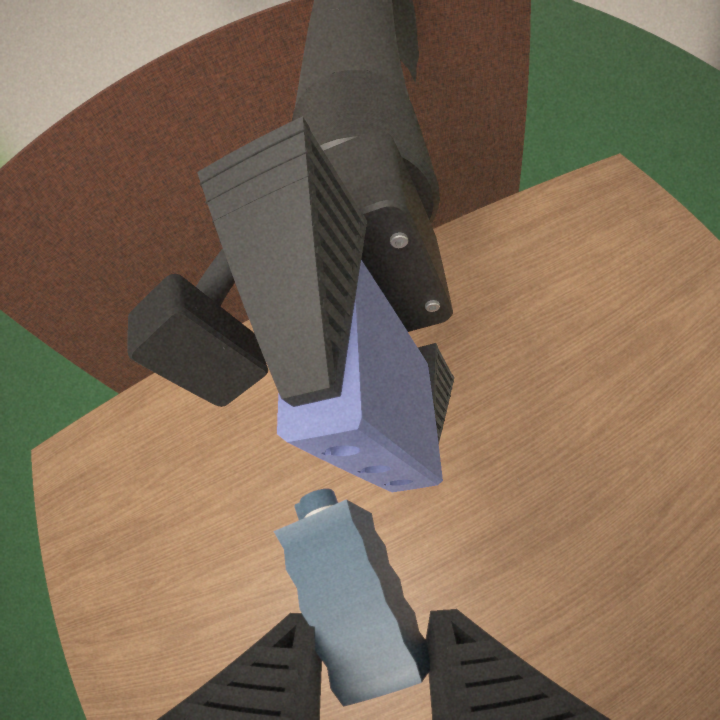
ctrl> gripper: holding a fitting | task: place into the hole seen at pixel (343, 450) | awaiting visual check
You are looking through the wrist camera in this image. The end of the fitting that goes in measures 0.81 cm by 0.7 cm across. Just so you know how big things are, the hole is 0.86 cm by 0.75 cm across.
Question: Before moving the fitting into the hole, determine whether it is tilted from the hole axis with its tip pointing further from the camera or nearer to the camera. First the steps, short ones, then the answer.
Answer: If it were straight, the fitting would be seen about 79° from end-on
It's seen about 71° from end-on
Its rear end leans 79 - 71 = 8° nearer to the camera, so its tip points further from the camera
=> further
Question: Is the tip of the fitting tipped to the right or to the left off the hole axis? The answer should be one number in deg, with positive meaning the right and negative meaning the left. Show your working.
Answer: Tip at (316, 496)
30 mm back along its center line: (374, 645)
If it were straight, that would be at (321, 652)
The difference has a component of 52.8 px to the right
At about 5.79 px/mm, that's 52.8 / 5.79 = 9.1 mm
Its rear end leans asin(9.1 / 30) = 18° that way, so its tip points to the left
=> -18
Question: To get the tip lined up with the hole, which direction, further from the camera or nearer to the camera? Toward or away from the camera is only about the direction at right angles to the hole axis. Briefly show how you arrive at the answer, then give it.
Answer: Tip at (316, 496), hole at (343, 450)
Gap along the axis ≈ 10.9 mm
Pushed straight in, it lands at (315, 442)
Its miss has a component of 8.6 px nearer to the camera
Scale that way ≈ 1.48 px/mm
Offset = 8.6 / 1.48 = 5.8 mm
=> further
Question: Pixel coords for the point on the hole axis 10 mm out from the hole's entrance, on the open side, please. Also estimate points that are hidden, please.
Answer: (344, 497)
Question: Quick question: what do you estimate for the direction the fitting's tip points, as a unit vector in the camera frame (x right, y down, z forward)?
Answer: [-0.36, -0.74, 0.56]
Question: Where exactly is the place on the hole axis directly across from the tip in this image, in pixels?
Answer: (344, 501)
